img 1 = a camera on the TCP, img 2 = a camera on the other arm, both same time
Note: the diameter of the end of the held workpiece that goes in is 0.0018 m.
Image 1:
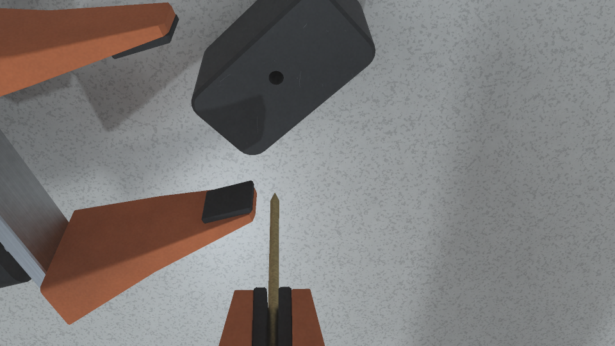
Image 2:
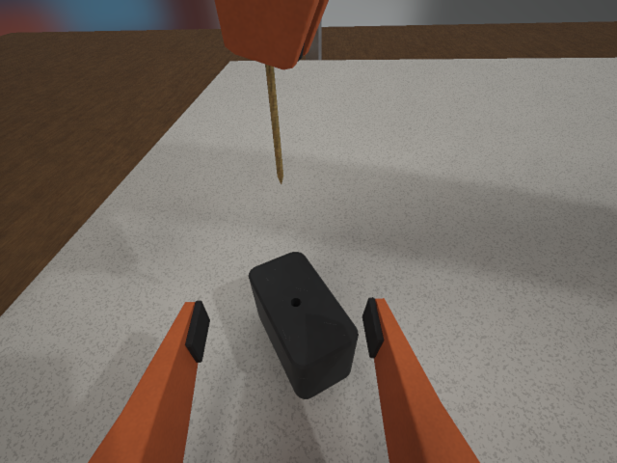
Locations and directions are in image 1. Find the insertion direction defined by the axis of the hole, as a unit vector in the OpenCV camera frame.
[-0.04, -0.56, 0.83]

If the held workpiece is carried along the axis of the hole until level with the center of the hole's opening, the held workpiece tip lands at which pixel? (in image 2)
[292, 301]

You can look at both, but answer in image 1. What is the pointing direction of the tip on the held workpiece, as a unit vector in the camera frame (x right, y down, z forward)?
[-0.04, -0.56, 0.83]

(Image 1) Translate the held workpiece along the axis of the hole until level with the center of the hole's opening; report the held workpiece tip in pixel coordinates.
[276, 73]

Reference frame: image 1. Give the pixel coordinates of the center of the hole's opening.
[276, 77]

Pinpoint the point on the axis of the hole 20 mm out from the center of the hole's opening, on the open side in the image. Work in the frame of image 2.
[293, 273]

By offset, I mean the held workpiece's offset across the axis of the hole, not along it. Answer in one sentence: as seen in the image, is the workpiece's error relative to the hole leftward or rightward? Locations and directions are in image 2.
Its error is leftward.

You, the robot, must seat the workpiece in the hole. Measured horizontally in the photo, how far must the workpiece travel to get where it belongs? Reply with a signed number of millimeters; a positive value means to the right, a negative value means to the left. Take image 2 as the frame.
+1.2 mm

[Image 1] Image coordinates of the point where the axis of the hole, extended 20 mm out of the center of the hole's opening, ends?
[275, 109]

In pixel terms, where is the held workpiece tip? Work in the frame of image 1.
[274, 193]

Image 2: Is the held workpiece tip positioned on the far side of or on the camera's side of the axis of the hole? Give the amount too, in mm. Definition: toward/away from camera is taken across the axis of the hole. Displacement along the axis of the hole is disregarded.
Far side, 0.6 mm

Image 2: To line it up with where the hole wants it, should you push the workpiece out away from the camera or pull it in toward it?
Pull in

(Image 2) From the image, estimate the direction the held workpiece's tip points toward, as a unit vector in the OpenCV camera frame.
[0.03, 0.70, 0.71]

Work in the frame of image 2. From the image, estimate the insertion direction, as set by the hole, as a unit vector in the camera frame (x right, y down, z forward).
[0.03, 0.70, 0.71]

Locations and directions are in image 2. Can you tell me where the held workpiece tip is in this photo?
[281, 184]

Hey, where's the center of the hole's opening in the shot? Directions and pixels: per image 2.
[295, 302]

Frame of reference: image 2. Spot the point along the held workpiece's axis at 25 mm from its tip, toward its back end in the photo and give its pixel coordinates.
[272, 91]

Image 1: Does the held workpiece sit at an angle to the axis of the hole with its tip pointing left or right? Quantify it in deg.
0.0°
